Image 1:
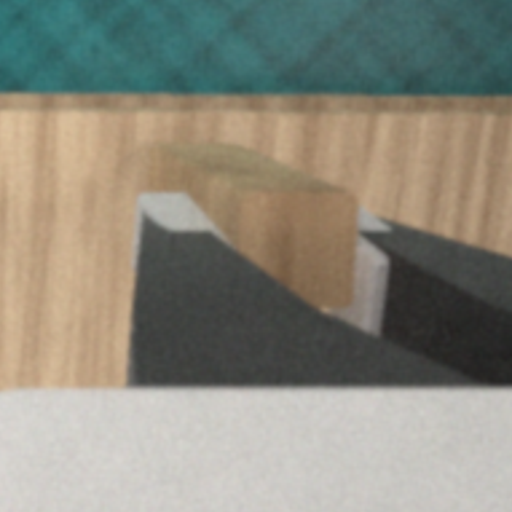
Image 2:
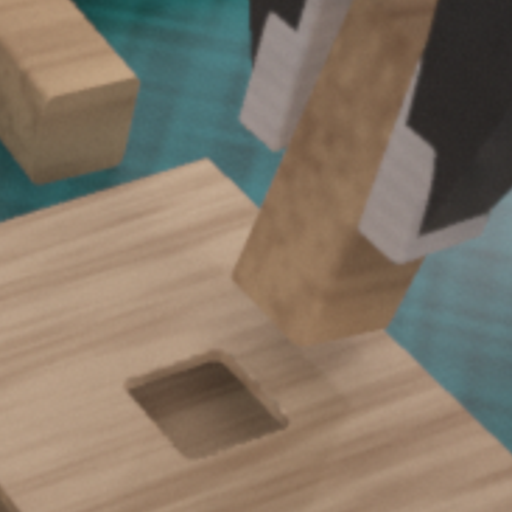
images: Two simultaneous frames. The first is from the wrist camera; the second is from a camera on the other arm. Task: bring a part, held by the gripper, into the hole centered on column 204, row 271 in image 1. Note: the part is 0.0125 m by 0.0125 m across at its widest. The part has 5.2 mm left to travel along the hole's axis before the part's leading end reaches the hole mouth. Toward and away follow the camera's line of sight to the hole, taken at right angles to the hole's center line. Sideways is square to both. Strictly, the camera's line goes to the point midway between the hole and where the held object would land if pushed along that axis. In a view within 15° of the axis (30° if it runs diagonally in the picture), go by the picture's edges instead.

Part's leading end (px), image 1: (195, 190)
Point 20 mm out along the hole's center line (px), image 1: (257, 338)
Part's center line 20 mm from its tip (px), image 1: (254, 225)
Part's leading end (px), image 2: (309, 300)
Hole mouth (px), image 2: (206, 402)
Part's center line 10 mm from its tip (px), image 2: (349, 218)
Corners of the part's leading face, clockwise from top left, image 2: (226, 273), (319, 255), (393, 327), (298, 348)
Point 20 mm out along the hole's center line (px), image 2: (255, 245)
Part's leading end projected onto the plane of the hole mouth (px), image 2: (295, 338)
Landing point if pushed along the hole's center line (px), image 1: (183, 177)
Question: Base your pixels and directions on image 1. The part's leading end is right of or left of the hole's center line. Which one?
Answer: Left
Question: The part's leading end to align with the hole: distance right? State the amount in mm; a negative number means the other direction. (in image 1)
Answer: 4
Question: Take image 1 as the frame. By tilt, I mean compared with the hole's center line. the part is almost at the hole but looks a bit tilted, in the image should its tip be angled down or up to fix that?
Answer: its tip should be angled up.
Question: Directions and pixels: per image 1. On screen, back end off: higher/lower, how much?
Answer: Higher, 8°
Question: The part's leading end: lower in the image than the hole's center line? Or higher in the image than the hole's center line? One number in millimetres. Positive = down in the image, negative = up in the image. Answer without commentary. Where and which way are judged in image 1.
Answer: -14
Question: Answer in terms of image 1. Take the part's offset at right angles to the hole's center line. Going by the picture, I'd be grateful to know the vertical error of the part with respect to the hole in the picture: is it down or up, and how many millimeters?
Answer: Up, 14 mm
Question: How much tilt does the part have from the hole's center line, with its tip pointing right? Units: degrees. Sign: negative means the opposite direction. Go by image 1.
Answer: 0
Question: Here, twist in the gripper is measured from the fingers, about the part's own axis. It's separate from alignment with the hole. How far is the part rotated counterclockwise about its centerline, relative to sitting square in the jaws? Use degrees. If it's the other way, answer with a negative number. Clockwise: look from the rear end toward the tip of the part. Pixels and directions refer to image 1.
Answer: 0
